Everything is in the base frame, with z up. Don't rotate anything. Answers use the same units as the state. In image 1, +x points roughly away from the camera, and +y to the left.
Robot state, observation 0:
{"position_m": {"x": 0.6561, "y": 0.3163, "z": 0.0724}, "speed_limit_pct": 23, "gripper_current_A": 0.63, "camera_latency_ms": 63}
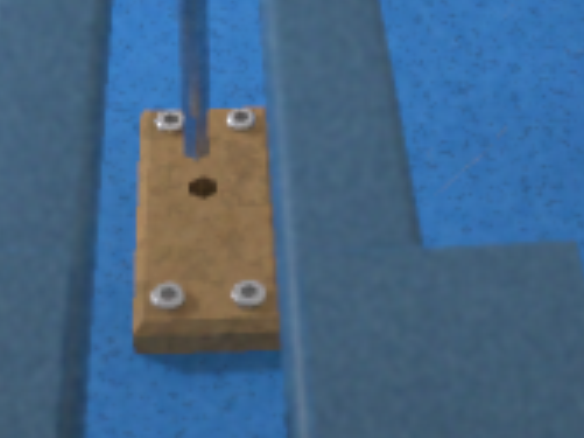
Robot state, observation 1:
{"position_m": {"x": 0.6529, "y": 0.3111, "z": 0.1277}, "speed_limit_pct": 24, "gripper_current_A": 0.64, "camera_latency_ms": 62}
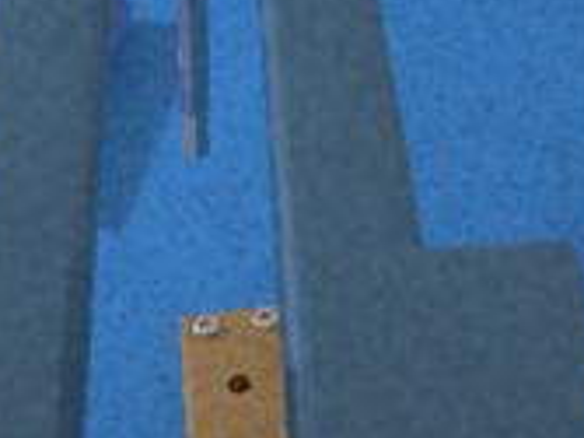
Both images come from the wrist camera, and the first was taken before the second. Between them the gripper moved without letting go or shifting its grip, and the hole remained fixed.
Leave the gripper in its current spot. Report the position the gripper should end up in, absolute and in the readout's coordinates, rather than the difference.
{"x": 0.6529, "y": 0.3111, "z": 0.1277}
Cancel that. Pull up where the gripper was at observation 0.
{"x": 0.6561, "y": 0.3163, "z": 0.0724}
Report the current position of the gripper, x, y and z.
{"x": 0.6529, "y": 0.3111, "z": 0.1277}
